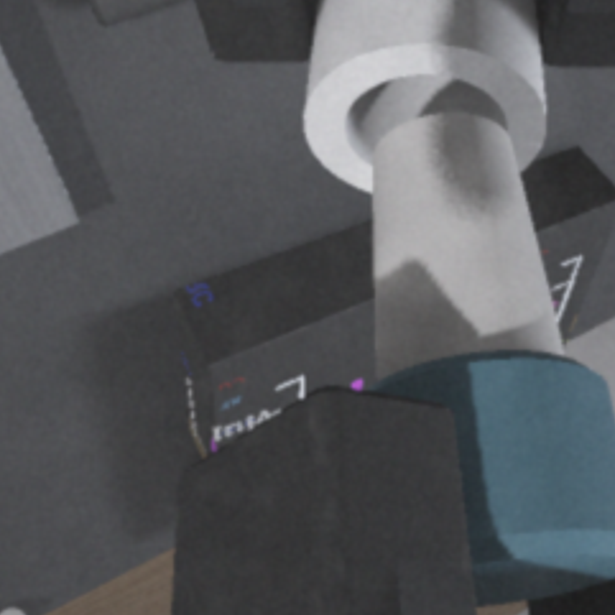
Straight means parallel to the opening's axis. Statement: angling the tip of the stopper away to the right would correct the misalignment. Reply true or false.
true
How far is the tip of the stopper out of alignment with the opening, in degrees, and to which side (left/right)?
6 degrees, left
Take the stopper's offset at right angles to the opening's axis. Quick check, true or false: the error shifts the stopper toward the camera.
True
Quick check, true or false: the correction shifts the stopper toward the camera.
False
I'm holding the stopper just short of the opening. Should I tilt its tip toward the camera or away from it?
Away from the camera.
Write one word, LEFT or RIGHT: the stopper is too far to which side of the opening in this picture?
RIGHT
